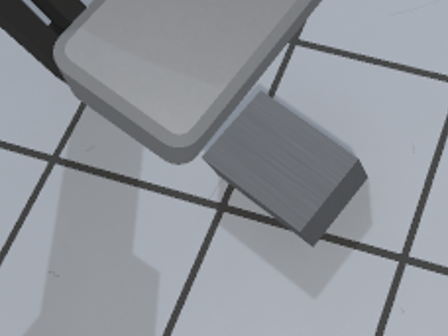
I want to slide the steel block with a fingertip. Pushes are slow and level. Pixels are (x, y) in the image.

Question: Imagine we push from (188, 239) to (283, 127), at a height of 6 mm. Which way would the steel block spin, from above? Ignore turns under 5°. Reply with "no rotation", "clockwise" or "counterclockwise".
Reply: clockwise
